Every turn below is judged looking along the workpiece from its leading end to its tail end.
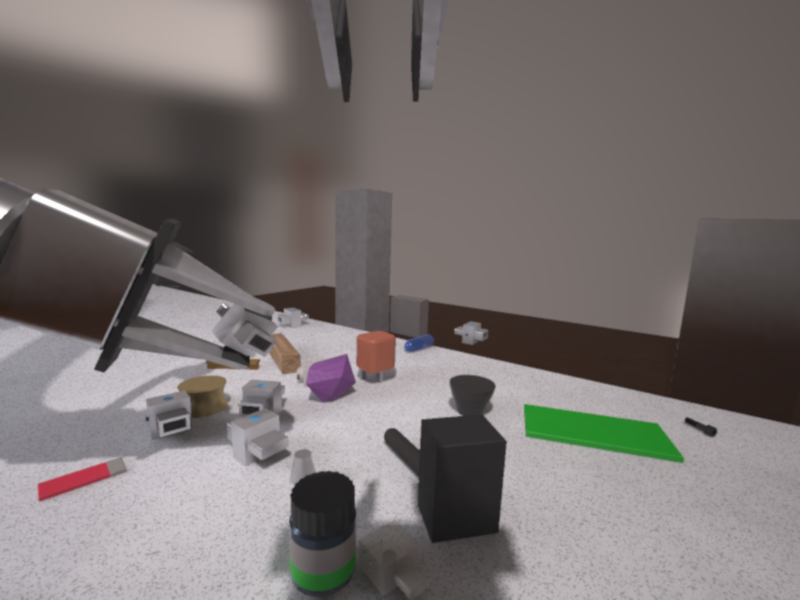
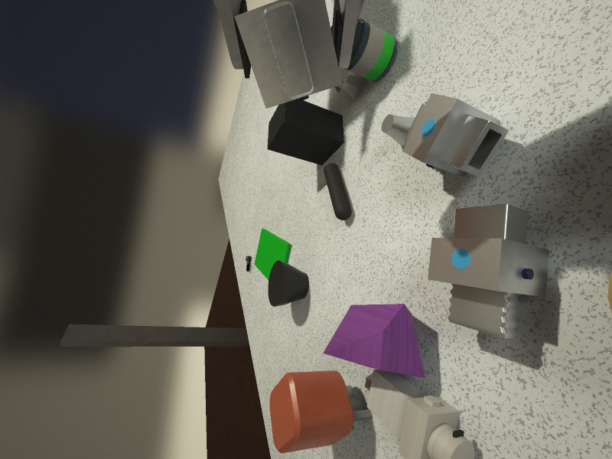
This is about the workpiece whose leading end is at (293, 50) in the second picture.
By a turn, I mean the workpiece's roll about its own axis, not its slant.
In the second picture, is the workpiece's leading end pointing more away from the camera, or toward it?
away

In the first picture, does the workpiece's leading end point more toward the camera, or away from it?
toward

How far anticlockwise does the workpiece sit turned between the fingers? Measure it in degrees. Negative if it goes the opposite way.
-16
